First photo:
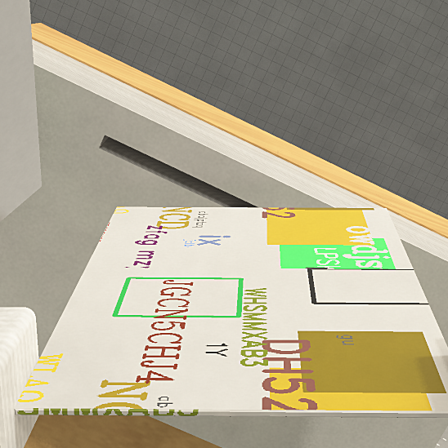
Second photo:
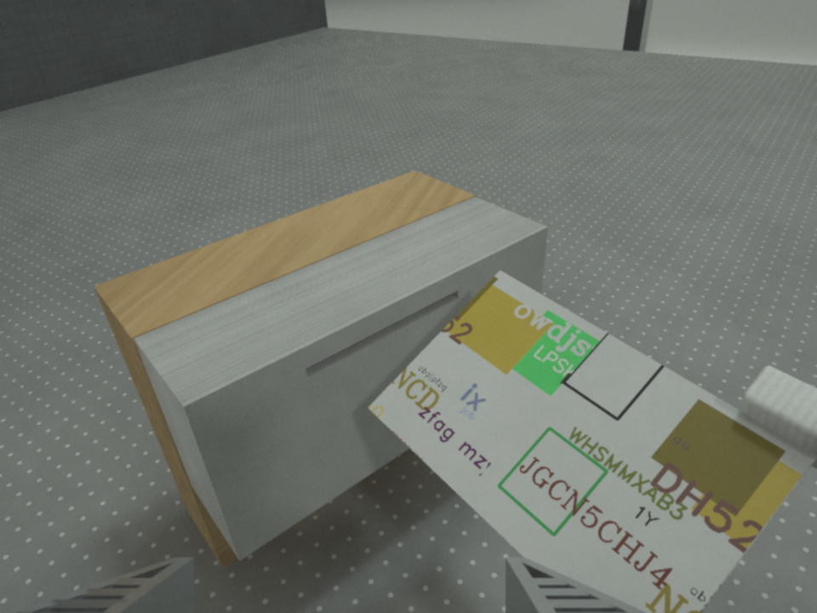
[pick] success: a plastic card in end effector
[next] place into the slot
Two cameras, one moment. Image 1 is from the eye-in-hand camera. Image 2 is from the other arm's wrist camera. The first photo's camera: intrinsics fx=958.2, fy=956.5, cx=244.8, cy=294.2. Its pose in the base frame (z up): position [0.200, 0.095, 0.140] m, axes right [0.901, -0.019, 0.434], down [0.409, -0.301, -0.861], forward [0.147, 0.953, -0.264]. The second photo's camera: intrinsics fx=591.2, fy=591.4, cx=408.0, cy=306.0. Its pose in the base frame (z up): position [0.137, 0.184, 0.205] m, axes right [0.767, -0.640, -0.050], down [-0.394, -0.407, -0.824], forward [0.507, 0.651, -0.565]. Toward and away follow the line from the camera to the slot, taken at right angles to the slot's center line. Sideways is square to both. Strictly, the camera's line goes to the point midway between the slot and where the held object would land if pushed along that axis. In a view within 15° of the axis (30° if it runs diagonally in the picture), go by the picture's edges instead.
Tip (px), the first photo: [251, 209]
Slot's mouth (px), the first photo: [221, 197]
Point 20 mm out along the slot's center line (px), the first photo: [220, 218]
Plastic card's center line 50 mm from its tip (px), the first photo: [248, 300]
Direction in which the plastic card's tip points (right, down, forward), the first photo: [0.02, -0.36, 0.93]
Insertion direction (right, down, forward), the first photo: [-0.01, -0.30, 0.95]
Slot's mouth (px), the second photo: [388, 330]
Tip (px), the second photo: [436, 337]
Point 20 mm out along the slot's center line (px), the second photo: [433, 362]
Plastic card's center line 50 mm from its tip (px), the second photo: [582, 447]
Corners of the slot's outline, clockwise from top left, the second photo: [305, 368], [458, 290], [458, 298], [307, 377]
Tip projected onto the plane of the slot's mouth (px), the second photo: [401, 314]
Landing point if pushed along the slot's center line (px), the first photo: [250, 194]

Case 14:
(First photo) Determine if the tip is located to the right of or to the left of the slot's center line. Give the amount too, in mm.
Right, 6.2 mm

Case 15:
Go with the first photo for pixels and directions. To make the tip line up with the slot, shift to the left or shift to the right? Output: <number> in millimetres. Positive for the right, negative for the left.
-6.2

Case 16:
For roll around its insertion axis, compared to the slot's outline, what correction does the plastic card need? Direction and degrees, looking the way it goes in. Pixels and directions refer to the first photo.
Clockwise 26°

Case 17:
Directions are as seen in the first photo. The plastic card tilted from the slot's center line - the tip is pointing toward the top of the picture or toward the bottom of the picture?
Up

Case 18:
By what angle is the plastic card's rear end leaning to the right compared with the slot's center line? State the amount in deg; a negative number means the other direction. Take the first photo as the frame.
-1

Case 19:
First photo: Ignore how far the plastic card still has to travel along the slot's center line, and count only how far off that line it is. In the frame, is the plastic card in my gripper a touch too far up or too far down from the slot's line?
up

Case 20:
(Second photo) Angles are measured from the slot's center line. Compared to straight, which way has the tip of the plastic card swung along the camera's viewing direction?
Toward the camera
